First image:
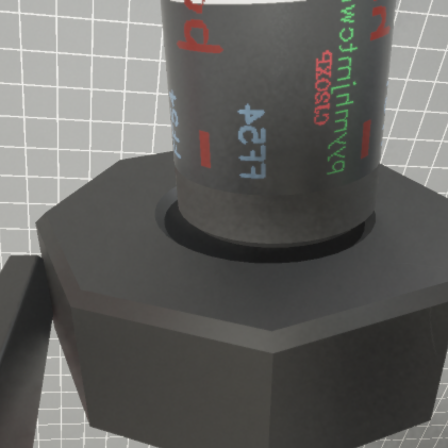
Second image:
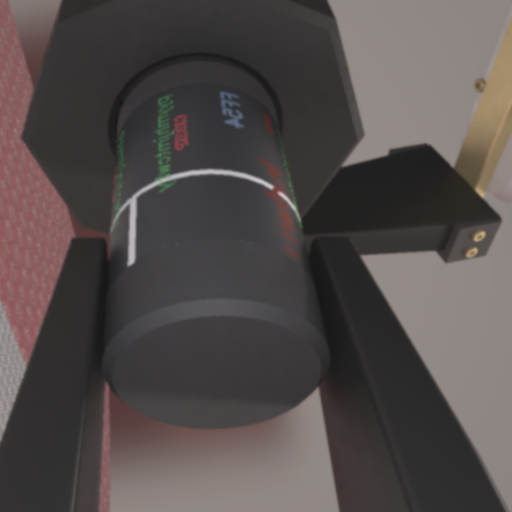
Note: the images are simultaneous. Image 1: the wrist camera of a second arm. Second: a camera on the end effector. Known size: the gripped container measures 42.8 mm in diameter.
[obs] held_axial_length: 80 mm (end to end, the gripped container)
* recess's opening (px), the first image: [263, 208]
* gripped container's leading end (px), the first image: [274, 205]
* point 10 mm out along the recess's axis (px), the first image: [264, 166]
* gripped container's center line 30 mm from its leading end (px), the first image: [275, 65]
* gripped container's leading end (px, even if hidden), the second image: [196, 126]
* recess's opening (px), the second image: [194, 132]
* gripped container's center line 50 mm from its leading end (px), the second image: [206, 261]
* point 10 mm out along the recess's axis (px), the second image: [196, 154]
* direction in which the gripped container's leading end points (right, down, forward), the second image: [0.02, -0.71, 0.70]
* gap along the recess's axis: 0.9 mm
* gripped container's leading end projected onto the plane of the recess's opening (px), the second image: [195, 124]
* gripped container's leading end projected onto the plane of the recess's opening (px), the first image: [274, 208]

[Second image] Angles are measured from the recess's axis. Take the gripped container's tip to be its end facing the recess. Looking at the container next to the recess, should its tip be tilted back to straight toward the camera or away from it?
Its tip should be tilted back away from the camera.

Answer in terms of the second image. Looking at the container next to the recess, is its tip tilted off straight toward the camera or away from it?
Its tip is tilted off toward the camera.

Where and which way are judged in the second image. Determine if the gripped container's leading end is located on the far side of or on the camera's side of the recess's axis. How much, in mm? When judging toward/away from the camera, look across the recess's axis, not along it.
camera's side, 2.5 mm
